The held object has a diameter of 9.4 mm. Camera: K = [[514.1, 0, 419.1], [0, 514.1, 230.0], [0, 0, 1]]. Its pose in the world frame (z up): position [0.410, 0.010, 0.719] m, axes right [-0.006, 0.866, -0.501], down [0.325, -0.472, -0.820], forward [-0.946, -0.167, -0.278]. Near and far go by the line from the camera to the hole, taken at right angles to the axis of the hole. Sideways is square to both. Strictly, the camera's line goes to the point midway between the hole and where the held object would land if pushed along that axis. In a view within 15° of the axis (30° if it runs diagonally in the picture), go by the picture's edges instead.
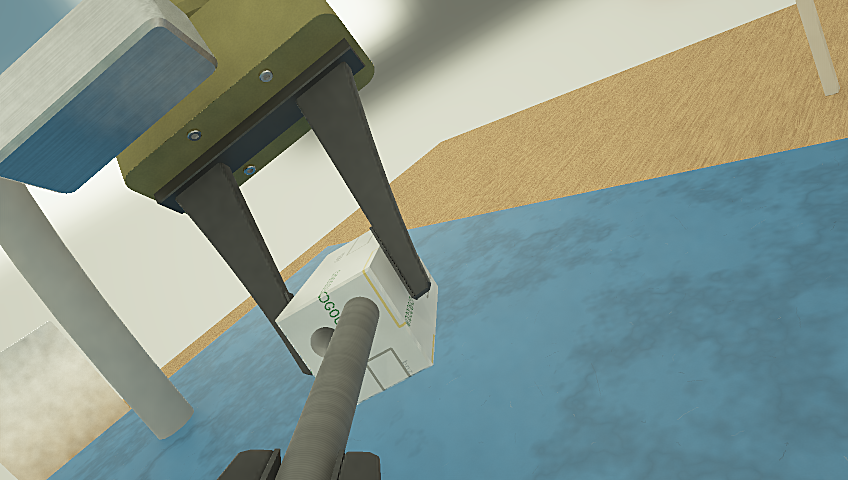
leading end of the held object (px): [361, 313]
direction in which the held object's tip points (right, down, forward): [0.06, -0.34, 0.94]
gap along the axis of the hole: 11.0 mm
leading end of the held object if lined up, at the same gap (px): [317, 361]
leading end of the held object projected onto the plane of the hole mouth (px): [367, 297]
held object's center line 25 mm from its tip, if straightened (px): [341, 361]
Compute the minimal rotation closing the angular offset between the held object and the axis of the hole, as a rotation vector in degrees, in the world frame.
[0, -5, 3]
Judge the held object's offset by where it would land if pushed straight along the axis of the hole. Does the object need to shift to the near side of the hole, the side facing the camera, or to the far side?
far
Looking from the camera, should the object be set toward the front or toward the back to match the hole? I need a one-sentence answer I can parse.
It should be set toward the back.
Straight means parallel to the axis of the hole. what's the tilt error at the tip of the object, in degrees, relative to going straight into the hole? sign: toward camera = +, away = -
+5.6°
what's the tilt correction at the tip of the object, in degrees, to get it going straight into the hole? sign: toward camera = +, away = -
-5.6°
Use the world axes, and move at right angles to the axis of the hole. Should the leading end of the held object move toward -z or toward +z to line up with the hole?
-z
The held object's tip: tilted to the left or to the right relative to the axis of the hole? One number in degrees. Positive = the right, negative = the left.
-2.6
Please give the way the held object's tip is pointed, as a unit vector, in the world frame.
[-1.00, 0.05, -0.01]
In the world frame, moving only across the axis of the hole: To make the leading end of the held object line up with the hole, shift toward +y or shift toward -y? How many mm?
17.3 mm -y
